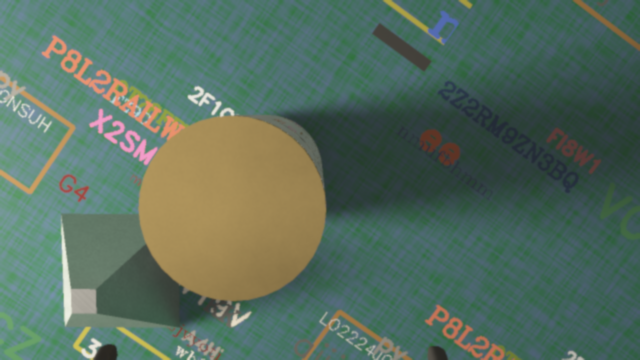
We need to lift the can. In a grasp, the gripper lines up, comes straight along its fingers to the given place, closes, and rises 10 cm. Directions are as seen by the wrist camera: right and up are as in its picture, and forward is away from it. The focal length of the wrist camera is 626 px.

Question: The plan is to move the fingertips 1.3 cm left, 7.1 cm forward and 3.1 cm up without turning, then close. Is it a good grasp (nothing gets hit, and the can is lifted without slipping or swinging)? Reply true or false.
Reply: true
